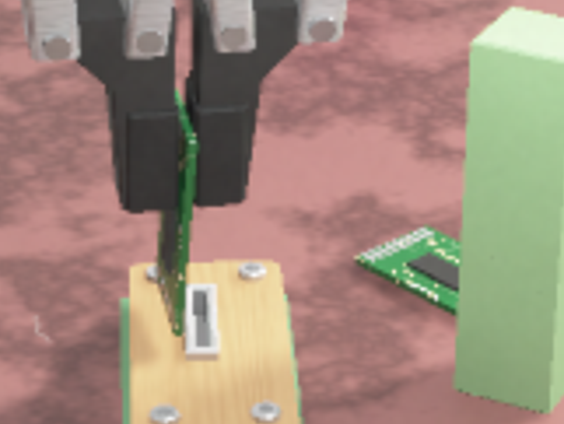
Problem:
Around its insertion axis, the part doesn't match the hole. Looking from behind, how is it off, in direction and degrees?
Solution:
Counter-clockwise by 8°

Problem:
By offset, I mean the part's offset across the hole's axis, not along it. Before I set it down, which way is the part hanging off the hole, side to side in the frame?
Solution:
Left

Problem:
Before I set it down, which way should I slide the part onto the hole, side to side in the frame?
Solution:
Right

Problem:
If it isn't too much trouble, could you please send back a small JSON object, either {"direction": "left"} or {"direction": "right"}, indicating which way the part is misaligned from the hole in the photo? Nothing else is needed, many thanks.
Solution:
{"direction": "left"}

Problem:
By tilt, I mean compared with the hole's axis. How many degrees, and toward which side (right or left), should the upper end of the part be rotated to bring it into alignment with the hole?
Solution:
4° to the left

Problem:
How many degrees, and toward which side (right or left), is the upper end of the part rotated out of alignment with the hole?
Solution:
4° to the right
